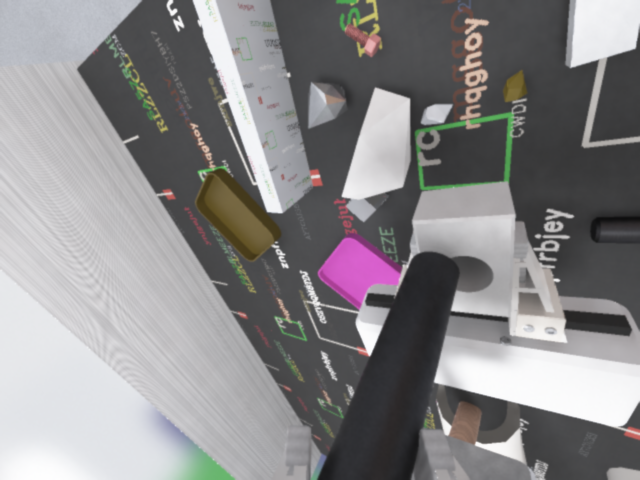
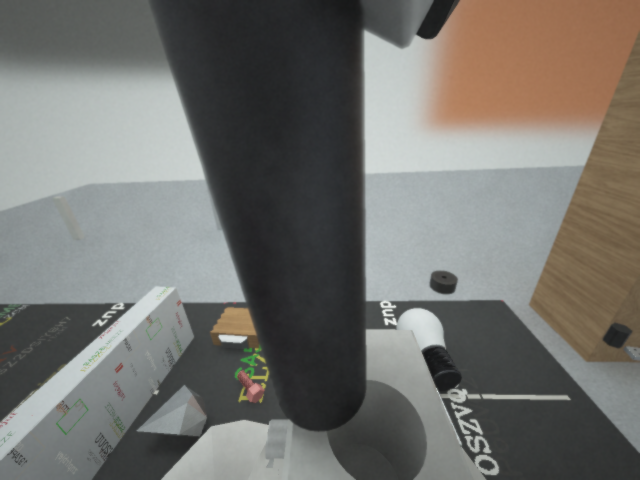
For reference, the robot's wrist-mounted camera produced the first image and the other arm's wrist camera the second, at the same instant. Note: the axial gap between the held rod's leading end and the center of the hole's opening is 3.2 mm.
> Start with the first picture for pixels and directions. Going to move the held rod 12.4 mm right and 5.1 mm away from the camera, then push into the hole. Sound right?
No. Tilt the held rod's tail end 6° right and 4° towards the camera, pivoting on its tip. Then make that move, and push it straight in.

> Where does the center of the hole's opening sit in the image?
(465, 274)

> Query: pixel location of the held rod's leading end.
(434, 266)

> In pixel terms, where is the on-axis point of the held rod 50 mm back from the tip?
(400, 368)

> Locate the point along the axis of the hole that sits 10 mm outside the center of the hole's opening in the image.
(464, 290)

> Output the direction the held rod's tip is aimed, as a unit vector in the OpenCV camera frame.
[0.50, -0.60, 0.62]

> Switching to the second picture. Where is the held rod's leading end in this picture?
(321, 385)

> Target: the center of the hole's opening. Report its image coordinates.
(375, 425)

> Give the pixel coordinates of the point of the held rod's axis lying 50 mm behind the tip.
(288, 173)

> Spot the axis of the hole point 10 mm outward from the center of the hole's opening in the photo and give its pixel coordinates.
(380, 396)

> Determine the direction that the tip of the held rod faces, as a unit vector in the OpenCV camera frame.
[0.09, 0.86, 0.50]

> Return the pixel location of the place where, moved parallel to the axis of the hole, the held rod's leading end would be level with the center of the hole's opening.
(321, 393)

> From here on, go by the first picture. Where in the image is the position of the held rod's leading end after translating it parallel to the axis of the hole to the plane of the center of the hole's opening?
(435, 262)

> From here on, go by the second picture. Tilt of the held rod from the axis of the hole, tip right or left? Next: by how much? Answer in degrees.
Right, 6°
